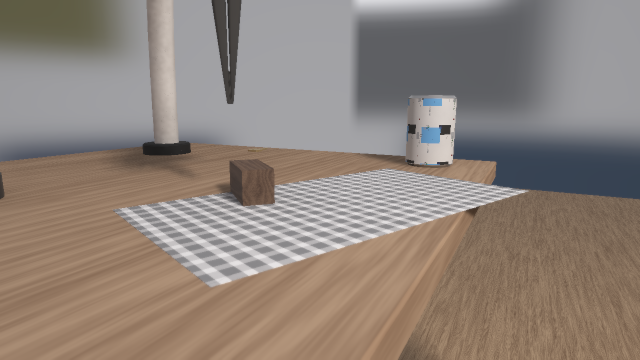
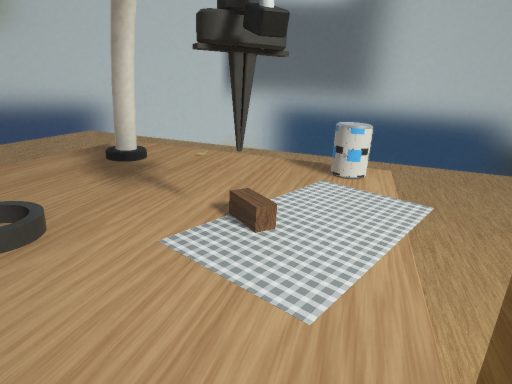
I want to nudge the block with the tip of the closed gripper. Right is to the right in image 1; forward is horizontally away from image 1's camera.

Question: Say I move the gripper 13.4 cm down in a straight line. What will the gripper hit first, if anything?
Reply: The block
